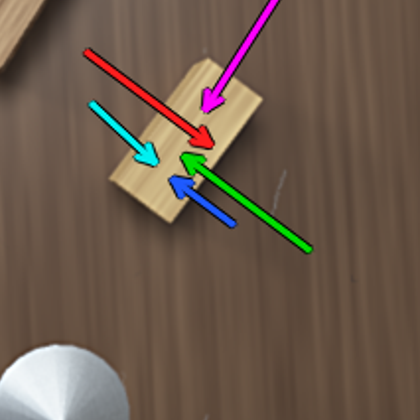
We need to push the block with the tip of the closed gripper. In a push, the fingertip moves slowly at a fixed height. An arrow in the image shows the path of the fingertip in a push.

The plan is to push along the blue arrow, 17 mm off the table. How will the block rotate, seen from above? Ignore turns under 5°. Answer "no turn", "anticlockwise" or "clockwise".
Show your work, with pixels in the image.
The push goes from [232, 224] to [173, 179].
In the image, it goes mostly left.
The center of mass is at [182, 140].
The push's line passes below the center of mass.
Pushing left, below the center of mass, turns it clockwise.
Answer: clockwise
